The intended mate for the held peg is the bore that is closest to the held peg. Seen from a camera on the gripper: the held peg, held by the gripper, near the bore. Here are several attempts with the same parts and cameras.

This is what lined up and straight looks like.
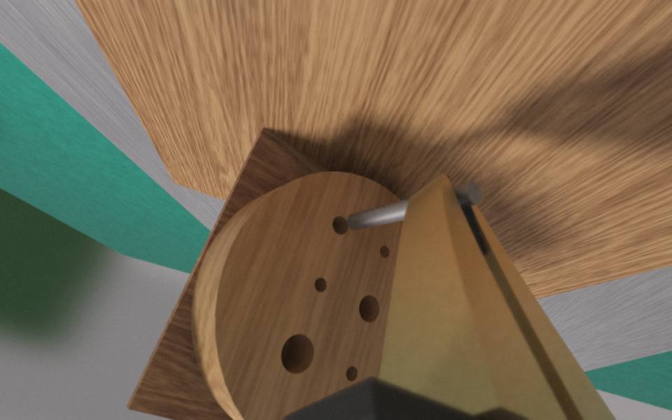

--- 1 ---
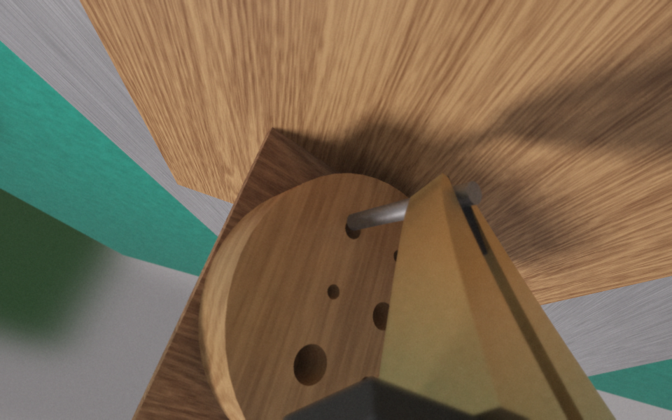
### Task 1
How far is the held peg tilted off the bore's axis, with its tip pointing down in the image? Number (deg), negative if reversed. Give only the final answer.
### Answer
0
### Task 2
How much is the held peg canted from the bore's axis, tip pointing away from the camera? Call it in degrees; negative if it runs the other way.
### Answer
0
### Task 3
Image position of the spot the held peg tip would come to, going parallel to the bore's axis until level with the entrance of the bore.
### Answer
[351, 222]

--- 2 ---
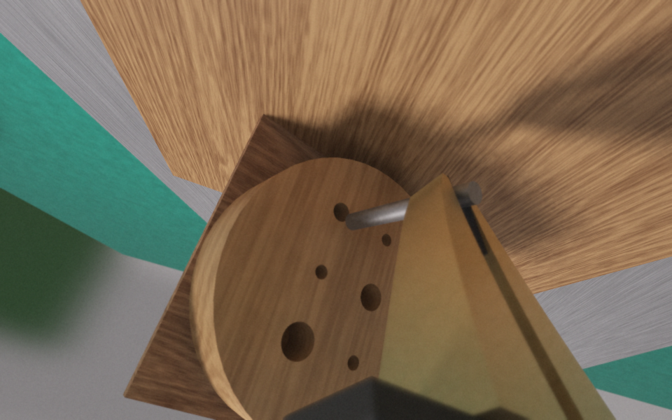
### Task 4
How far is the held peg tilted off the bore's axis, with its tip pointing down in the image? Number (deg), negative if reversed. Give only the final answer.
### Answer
0
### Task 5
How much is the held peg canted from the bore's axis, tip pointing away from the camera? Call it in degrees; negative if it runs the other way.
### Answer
-1
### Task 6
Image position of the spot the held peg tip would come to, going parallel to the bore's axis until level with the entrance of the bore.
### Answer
[343, 223]

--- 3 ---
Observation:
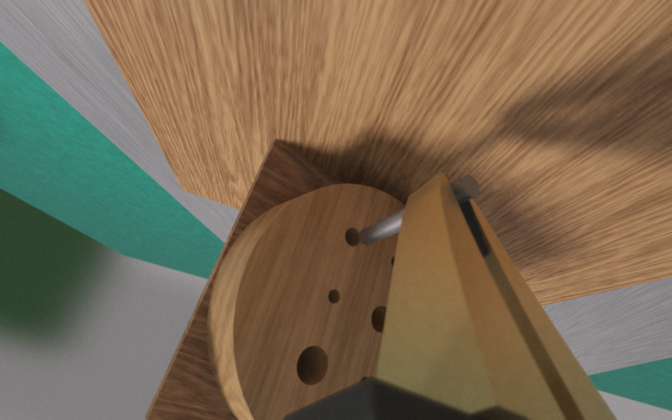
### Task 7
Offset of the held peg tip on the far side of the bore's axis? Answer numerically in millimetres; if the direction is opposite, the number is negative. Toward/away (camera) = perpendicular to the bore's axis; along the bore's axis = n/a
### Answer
-1.2
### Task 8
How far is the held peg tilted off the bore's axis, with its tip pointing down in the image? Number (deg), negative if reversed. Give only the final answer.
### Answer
9
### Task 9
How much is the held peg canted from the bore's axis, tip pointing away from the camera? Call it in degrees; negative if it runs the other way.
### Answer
5
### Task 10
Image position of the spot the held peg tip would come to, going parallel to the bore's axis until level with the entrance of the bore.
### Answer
[351, 240]

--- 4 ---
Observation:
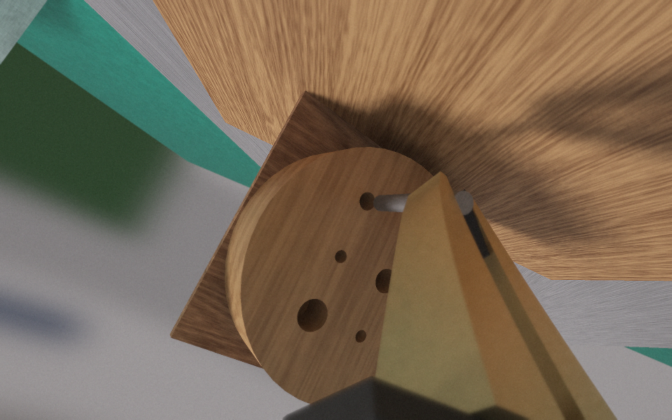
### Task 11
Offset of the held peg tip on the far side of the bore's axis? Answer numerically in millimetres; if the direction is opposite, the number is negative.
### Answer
3.5
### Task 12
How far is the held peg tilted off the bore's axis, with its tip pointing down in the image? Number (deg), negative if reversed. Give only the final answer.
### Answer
2
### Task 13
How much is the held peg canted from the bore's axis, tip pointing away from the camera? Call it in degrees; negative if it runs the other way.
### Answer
10
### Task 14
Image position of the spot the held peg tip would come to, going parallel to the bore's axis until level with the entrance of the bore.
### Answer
[372, 202]

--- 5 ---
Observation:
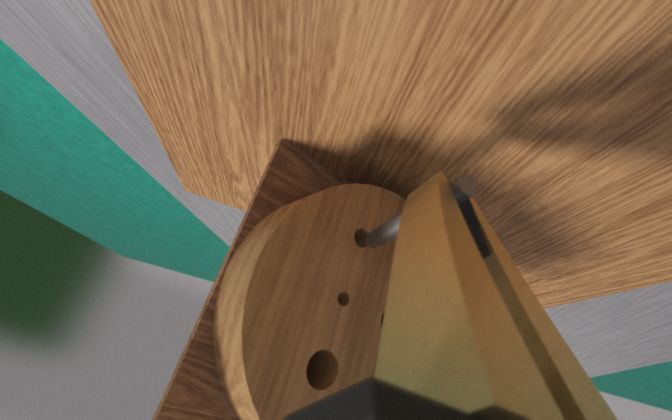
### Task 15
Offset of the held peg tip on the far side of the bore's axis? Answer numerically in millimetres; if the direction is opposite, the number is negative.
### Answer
1.4
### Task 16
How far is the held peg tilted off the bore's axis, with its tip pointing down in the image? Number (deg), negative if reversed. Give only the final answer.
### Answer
11
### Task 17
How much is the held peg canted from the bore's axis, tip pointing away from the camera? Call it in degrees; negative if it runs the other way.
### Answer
9
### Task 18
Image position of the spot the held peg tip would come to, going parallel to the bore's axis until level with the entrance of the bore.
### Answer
[364, 241]

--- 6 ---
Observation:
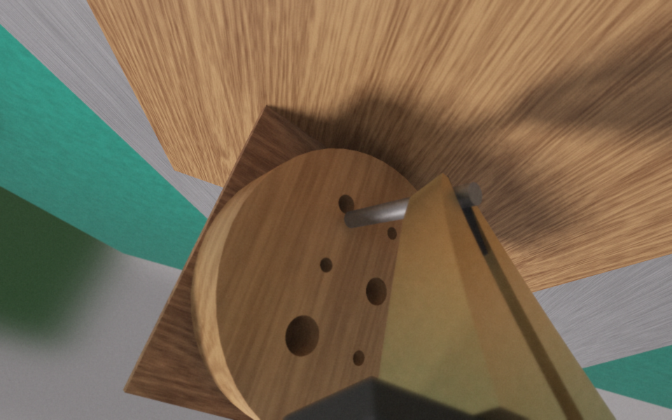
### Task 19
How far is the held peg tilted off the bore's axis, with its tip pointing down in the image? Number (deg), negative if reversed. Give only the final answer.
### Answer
-2
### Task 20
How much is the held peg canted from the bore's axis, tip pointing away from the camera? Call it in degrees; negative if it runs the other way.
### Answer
-2
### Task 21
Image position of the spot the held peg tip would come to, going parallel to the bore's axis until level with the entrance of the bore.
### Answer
[349, 220]

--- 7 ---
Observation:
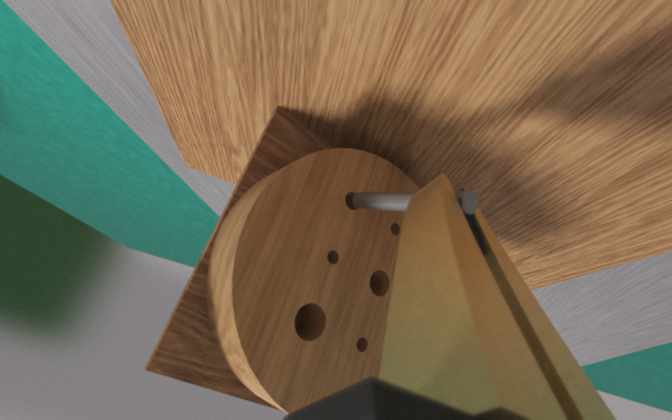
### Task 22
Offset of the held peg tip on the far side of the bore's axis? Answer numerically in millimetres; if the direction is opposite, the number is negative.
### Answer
-3.1
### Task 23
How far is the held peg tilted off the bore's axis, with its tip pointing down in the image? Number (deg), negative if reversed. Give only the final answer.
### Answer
-10
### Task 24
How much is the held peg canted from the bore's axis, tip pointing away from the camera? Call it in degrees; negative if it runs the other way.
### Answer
7
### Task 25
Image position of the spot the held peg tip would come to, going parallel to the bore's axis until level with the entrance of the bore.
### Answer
[349, 203]
